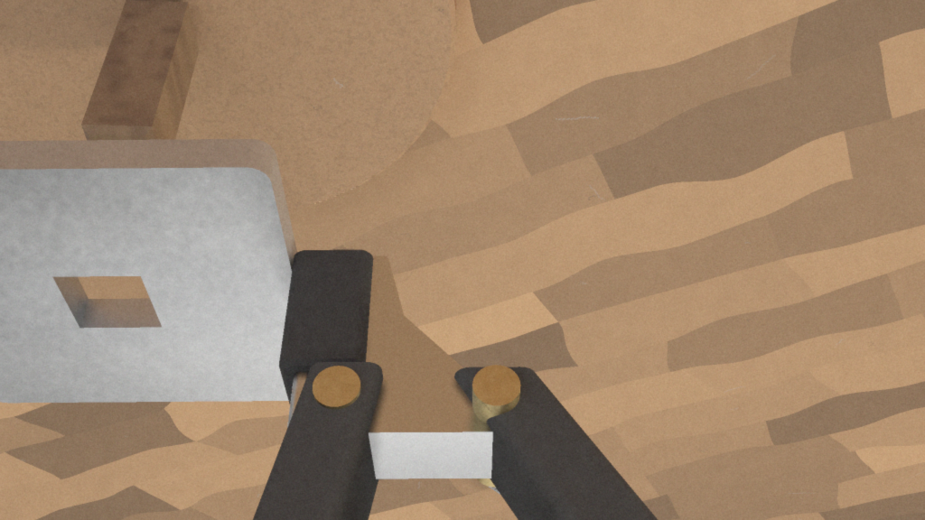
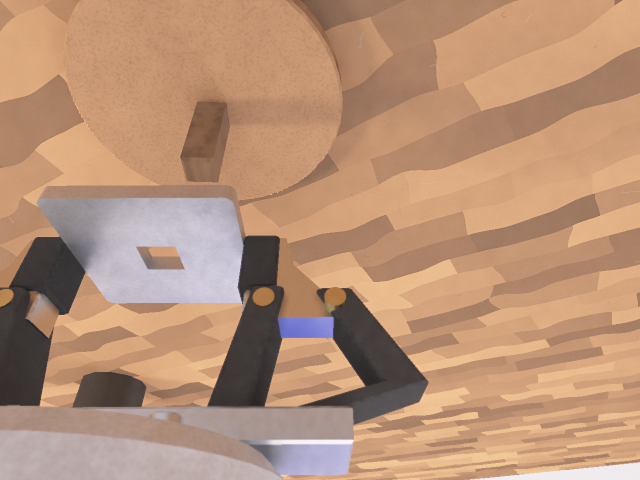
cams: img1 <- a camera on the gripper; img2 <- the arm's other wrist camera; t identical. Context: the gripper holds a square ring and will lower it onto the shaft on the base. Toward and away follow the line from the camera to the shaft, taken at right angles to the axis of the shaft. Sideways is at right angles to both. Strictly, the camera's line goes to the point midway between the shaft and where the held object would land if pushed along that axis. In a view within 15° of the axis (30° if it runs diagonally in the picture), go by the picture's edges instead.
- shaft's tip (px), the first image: (123,155)
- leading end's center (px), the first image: (117,273)
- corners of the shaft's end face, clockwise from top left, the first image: (88,134), (145,135), (156,175), (102,174)
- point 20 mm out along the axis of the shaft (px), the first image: (86,273)
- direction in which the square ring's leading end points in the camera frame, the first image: [0.00, -0.77, 0.63]
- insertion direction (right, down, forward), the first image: [0.00, -0.77, 0.63]
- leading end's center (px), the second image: (165,245)
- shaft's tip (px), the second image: (199,172)
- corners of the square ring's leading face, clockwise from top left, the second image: (40,184), (234,183), (257,290), (113,290)
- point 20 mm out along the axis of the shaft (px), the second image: (185,225)
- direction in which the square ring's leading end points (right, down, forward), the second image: [0.00, -0.77, 0.63]
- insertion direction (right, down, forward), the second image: [0.00, -0.77, 0.63]
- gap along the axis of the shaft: 23.1 mm
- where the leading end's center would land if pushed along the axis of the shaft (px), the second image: (183,182)
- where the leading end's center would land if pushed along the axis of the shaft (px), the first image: (157,133)
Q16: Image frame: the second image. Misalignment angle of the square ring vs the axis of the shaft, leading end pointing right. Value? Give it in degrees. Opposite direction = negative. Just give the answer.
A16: 0
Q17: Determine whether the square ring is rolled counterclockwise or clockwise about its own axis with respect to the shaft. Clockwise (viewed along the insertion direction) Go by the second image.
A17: counterclockwise
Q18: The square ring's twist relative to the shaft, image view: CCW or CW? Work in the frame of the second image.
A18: CCW
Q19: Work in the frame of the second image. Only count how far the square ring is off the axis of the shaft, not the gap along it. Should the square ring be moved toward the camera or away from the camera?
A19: toward the camera
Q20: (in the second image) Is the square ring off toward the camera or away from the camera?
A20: away from the camera
